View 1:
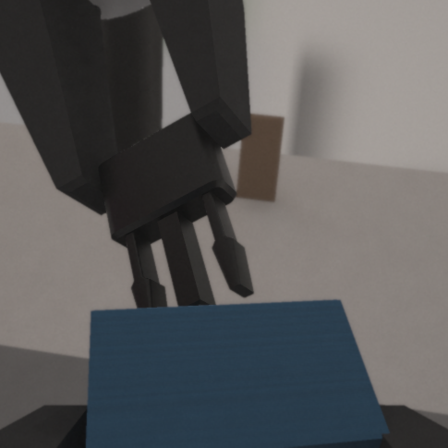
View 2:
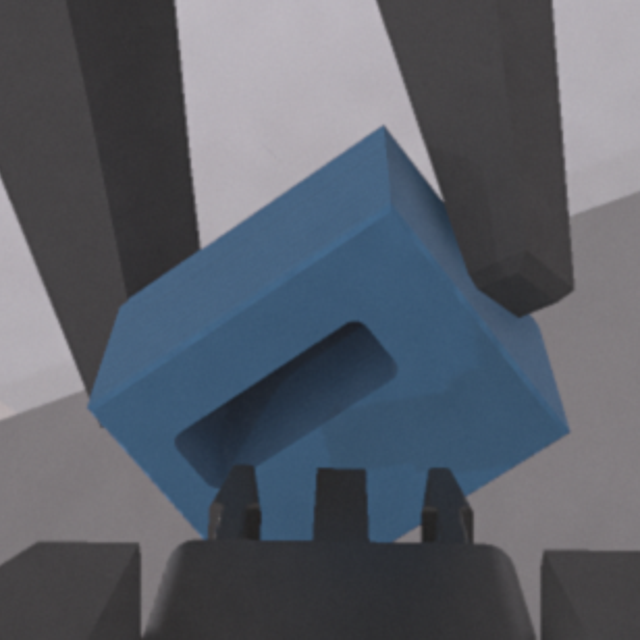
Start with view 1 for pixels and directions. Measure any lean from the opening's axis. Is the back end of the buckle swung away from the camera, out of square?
No

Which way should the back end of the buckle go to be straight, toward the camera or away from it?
Away from the camera, by 14°.

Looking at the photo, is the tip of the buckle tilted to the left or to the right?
To the right.

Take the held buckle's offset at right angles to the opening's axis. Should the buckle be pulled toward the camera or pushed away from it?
pulled

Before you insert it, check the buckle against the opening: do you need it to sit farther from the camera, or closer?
Closer

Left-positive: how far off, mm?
3.8 mm
